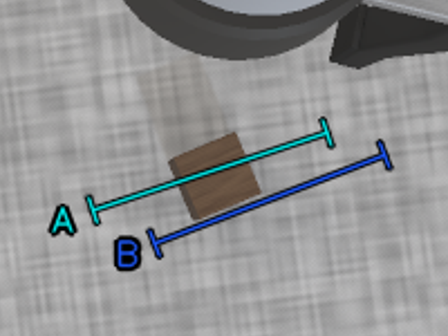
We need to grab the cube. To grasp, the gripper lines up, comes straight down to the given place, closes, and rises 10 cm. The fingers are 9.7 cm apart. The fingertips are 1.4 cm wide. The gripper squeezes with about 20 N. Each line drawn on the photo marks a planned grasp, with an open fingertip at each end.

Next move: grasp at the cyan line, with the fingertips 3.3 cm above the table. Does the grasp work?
No.
